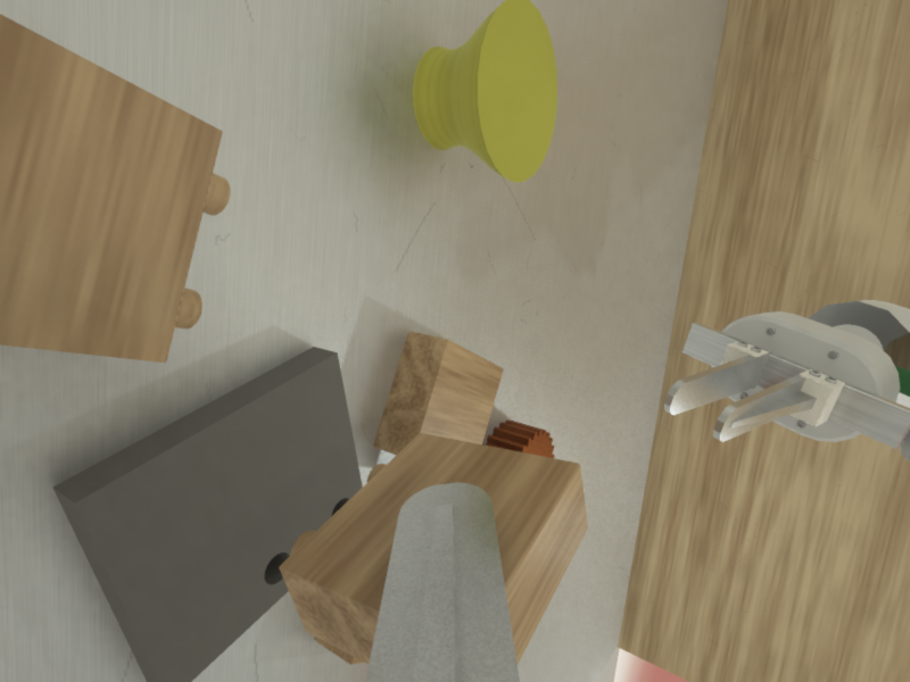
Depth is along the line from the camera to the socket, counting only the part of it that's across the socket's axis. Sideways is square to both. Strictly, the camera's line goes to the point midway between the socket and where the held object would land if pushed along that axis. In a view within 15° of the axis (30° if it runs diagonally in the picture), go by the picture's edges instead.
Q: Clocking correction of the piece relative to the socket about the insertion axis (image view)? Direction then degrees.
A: CW 2 deg
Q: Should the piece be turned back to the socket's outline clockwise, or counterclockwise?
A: clockwise
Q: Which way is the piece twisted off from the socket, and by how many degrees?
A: Counterclockwise, 2°
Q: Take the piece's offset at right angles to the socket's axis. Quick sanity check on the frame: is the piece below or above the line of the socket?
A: Above
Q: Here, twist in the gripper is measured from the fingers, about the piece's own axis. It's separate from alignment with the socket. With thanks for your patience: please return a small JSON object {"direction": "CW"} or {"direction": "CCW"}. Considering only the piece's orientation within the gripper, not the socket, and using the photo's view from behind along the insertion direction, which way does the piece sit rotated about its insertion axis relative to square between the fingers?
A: {"direction": "CCW"}
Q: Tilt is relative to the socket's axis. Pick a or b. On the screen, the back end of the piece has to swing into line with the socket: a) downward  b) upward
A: a
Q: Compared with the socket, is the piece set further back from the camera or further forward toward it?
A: Further forward
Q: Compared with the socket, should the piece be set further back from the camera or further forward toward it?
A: Further back
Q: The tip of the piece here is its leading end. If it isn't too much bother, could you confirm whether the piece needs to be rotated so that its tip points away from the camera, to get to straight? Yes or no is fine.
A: No
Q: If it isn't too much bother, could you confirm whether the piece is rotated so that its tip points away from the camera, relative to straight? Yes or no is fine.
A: Yes
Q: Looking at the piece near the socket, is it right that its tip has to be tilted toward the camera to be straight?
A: Yes
